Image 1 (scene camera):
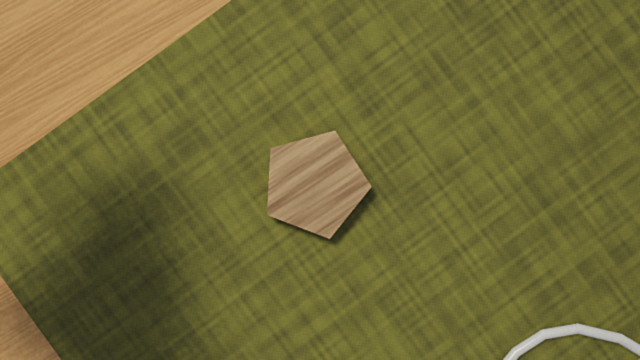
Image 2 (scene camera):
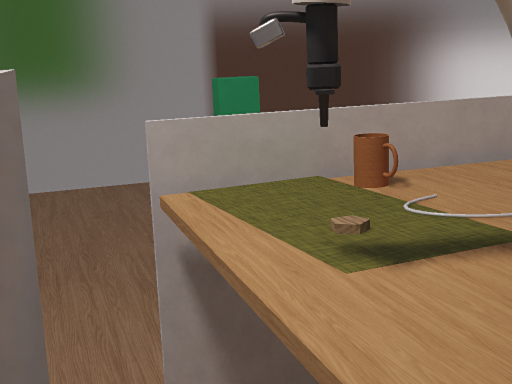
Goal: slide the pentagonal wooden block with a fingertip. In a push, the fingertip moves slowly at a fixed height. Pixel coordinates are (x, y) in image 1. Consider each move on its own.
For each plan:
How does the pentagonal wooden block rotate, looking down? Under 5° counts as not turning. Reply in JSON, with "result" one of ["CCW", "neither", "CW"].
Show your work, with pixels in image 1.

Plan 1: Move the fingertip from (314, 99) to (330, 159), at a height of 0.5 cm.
Center of mass: (314, 183)
Looking along the push, its line passes 1.3 cm left of the center of mass.
Pushing on the left turns it clockwise.
Answer: {"result": "CW"}

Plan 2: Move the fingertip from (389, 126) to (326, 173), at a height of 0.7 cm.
Center of mass: (314, 183)
Looking along the push, its line passes 0.1 cm right of the center of mass.
That leaves almost no lever to turn it.
Answer: {"result": "neither"}
